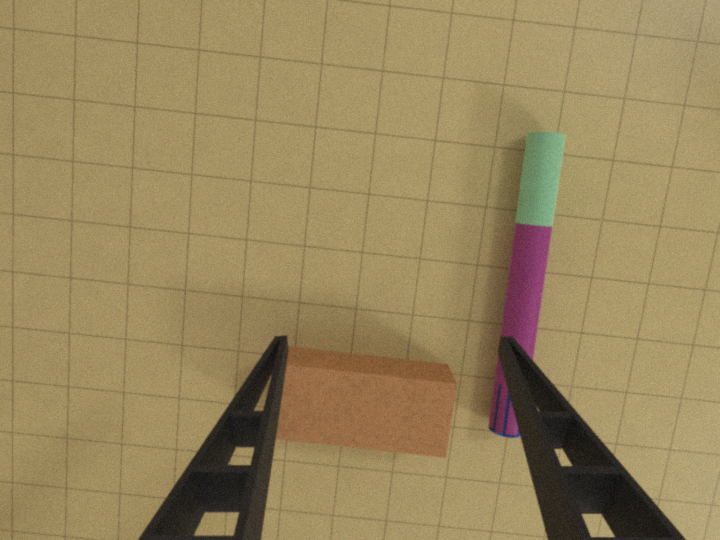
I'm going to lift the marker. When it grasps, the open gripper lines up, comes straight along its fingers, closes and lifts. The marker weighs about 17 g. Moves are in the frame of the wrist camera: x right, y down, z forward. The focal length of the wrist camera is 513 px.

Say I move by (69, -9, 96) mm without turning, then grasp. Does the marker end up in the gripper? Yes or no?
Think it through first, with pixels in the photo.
Open fingertips: (466, 293) and (591, 293)
Their height above the table: 10 mm
Way in: clear.
The fingers overlap it by 8 mm from their tips.
Width at the pads: 15 mm
Once gripped, the pads press on it about 10° from head-on.
Weight: about 17 g
Center of mass: (524, 288)
The pads can hold that.
Answer: Yes
